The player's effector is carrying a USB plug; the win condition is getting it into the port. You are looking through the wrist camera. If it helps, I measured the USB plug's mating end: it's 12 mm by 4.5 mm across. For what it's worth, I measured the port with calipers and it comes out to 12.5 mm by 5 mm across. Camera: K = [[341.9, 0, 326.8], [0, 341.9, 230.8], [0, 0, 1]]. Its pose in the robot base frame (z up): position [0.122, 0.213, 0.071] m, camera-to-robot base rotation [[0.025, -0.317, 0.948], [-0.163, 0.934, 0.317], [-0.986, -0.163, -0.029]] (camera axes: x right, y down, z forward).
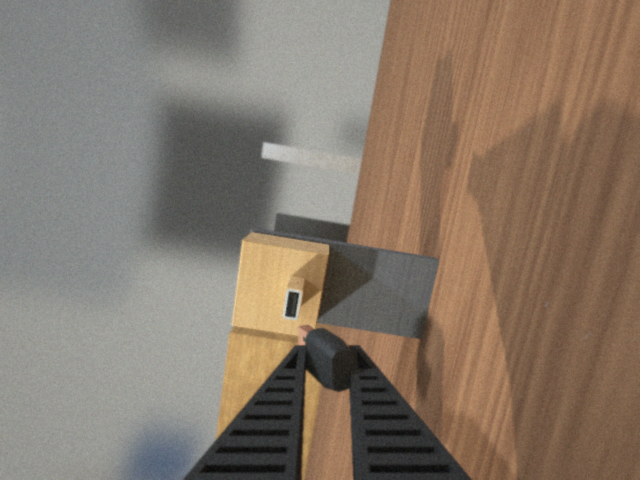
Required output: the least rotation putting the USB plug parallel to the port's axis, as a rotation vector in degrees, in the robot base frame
[-4, 26, -11]

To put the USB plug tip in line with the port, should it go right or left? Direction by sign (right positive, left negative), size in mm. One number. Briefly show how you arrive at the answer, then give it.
Tip at [303, 339], port at [292, 304]
Gap along the axis ≈ 21.4 mm
Pushed straight in, it lands at [306, 317]
Its miss has a component of 16.8 px right
Scale that way ≈ 2.18 px/mm
Offset = 16.8 / 2.18 = 7.7 mm
Answer: -7.7

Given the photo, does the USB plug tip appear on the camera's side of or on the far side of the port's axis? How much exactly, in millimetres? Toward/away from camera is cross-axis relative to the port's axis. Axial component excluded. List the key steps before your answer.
Tip at [303, 339], port at [292, 304]
Gap along the axis ≈ 21.4 mm
Pushed straight in, it lands at [306, 317]
Its miss has a component of 9.7 px away from the camera
Scale that way ≈ 2.06 px/mm
Offset = 9.7 / 2.06 = 4.7 mm
Answer: far side, 4.7 mm

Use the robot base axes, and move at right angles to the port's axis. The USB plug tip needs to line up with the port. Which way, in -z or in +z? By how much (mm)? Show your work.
Move right ≈ -7.7 mm, along [0.00, 0.03, -1.00]
Move away from the camera ≈ -4.7 mm, along [-0.15, 0.99, 0.03]
z: -7.7 × -1.0 + -4.7 × 0.03 = 7.6 mm
Answer: +z, 7.6 mm

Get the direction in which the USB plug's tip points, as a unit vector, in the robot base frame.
[0.84, 0.32, 0.45]

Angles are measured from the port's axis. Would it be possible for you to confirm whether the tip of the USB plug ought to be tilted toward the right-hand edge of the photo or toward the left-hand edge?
It ought to be tilted toward the right-hand edge.

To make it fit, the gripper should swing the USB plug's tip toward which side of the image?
Right

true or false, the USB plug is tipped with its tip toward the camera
false

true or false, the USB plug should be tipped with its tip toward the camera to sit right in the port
true

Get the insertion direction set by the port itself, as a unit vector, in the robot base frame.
[0.99, 0.15, 0.00]

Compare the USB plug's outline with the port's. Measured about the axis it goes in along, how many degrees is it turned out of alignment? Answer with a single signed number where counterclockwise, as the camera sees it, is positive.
+10 degrees

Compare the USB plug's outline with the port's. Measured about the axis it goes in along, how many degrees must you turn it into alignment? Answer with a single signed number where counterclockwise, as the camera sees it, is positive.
-10 degrees

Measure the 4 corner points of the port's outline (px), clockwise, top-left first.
[288, 290], [299, 292], [295, 318], [284, 316]

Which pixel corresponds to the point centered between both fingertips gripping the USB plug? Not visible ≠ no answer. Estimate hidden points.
[327, 352]

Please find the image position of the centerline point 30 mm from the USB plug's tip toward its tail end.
[341, 369]

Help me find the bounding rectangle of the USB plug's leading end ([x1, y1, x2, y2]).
[297, 324, 309, 355]

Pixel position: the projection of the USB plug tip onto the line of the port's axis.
[286, 325]

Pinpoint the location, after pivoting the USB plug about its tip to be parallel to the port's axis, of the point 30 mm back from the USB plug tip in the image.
[296, 386]
